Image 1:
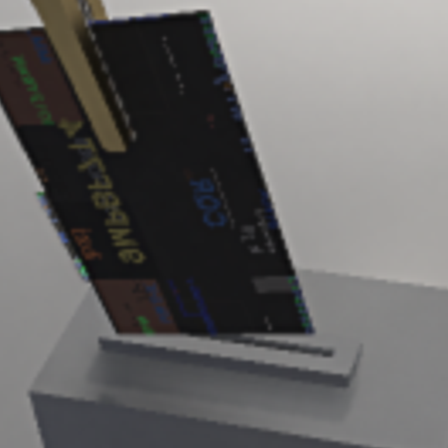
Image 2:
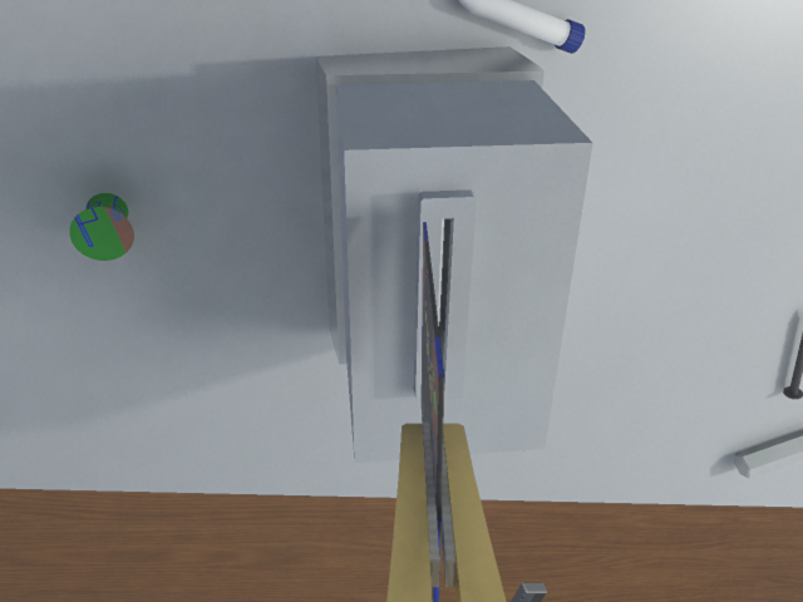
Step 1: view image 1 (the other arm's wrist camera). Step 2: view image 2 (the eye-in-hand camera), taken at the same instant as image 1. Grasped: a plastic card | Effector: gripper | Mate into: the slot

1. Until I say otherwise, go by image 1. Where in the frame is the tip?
(213, 334)
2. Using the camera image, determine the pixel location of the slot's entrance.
(228, 337)
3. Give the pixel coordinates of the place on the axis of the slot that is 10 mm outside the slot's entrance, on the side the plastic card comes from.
(225, 307)
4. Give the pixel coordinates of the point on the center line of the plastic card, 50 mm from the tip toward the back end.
(145, 172)
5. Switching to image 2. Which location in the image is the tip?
(423, 317)
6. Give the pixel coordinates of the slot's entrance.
(443, 307)
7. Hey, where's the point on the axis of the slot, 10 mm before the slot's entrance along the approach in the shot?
(449, 327)
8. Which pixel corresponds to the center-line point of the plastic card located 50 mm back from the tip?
(430, 411)
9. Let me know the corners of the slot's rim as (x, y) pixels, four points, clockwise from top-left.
(444, 222), (451, 222), (442, 382), (437, 382)
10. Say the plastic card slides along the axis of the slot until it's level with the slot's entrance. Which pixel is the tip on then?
(420, 304)
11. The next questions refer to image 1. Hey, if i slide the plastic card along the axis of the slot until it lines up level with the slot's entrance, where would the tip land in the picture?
(215, 353)
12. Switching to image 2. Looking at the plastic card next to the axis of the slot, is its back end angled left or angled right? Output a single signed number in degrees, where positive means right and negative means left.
-3.5
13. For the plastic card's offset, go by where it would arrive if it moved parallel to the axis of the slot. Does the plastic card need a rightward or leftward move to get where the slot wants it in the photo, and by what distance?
Rightward, 6 mm
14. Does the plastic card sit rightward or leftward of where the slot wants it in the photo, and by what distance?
Leftward, 6 mm
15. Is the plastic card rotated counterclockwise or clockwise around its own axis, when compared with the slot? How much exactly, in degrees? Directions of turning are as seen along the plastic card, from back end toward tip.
0.0 deg
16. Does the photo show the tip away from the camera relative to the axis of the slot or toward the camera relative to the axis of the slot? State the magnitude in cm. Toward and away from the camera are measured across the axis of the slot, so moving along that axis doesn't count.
Toward, 0.3 cm
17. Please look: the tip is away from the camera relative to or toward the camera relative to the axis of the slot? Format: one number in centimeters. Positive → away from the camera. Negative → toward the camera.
-0.3
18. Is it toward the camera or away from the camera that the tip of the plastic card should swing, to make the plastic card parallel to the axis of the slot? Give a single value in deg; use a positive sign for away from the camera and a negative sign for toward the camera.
-12.3
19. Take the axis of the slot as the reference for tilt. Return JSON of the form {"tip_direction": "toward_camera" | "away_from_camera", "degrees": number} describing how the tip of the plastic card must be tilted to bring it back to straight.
{"tip_direction": "toward_camera", "degrees": 12.3}
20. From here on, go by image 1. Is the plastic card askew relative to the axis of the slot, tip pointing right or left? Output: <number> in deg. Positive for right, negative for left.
+12.6
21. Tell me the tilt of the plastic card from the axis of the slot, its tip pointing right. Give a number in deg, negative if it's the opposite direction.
+12.6
